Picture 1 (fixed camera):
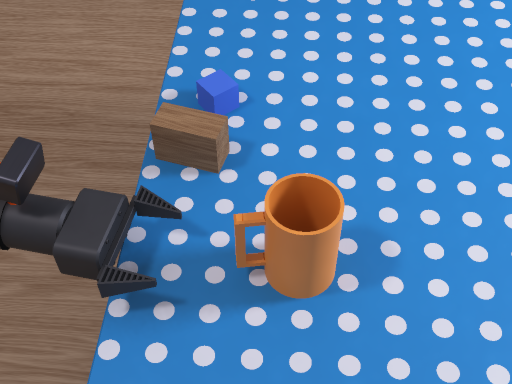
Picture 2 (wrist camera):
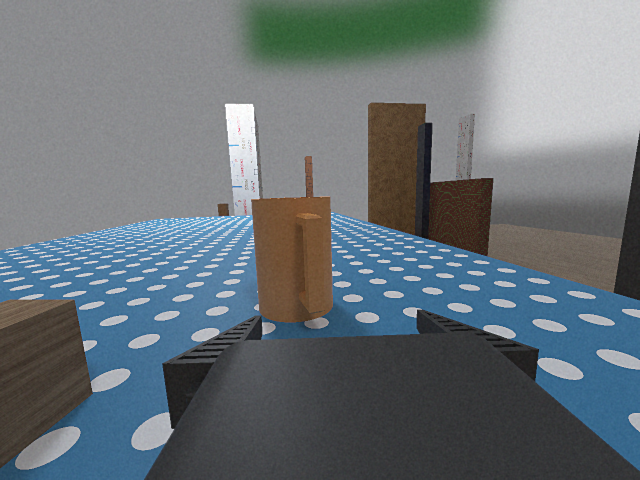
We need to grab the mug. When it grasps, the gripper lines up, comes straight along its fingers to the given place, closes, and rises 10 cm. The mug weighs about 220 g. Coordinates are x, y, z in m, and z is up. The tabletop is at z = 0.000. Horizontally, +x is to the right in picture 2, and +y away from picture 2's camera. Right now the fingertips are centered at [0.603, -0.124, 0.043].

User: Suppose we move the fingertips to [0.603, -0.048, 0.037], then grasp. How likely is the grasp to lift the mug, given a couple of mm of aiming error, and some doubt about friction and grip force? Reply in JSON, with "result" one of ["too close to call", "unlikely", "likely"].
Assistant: {"result": "likely"}

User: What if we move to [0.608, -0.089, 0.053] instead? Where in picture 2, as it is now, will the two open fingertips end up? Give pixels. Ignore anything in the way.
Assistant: [280, 281] and [404, 276]

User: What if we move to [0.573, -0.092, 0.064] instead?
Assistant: [221, 266] and [350, 262]

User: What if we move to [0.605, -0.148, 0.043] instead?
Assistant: [253, 352] and [441, 345]

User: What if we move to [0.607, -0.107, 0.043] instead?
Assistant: [275, 309] and [413, 305]
